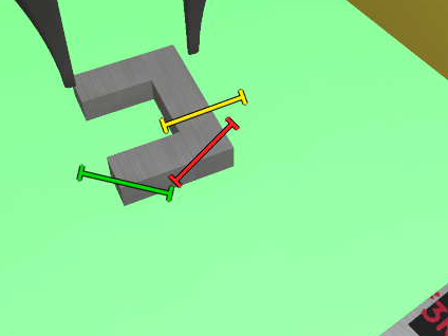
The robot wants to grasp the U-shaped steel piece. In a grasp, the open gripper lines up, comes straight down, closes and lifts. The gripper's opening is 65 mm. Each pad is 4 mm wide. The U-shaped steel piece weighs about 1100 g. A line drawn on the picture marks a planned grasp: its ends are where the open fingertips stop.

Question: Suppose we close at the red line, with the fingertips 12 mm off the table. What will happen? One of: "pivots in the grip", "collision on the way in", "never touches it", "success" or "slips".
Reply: slips
